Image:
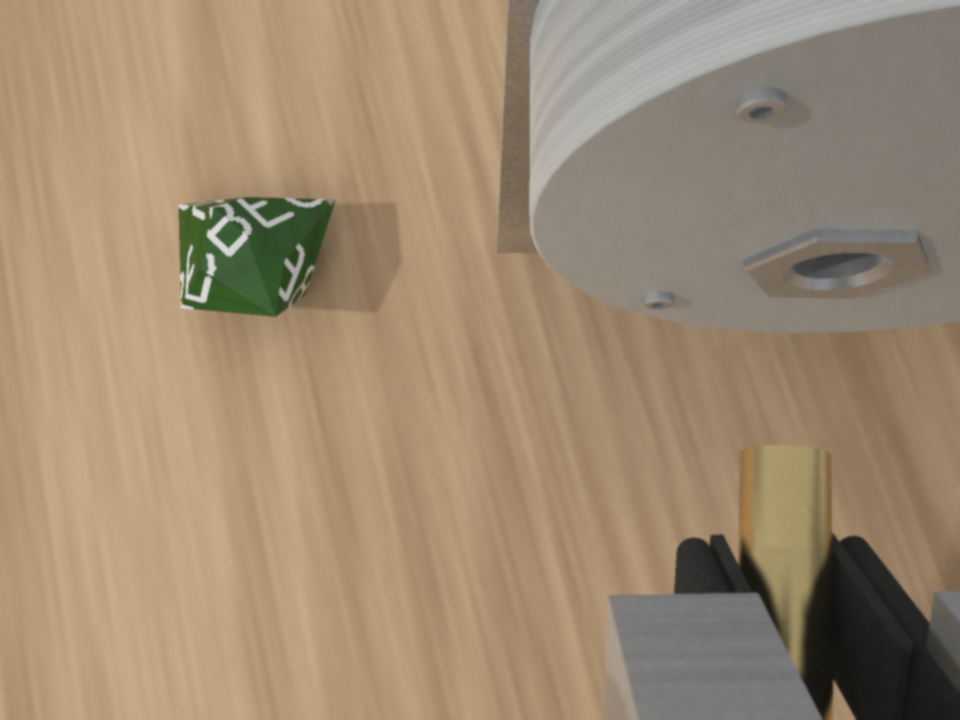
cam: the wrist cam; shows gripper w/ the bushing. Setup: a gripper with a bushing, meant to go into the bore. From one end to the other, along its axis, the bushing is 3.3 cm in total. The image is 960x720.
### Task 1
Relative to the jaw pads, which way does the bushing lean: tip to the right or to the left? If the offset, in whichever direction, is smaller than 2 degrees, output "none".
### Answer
Right
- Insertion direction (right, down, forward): [0.02, -0.96, 0.27]

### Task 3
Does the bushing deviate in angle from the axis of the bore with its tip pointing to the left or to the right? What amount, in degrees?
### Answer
4 degrees right

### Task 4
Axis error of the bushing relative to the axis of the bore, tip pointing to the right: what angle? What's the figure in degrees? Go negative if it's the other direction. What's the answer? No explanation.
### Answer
+4
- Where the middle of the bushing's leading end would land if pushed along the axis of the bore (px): (771, 249)
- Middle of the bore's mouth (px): (836, 272)
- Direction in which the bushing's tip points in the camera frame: [0.09, -0.96, 0.27]

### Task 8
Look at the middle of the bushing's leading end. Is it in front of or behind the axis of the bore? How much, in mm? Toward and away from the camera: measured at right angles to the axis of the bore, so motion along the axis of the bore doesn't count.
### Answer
10.4 mm in front

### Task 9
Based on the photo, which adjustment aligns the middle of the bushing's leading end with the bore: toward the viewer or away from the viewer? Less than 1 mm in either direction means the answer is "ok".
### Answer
Away
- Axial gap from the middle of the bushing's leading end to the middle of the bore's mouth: 25.8 mm
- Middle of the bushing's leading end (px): (785, 454)
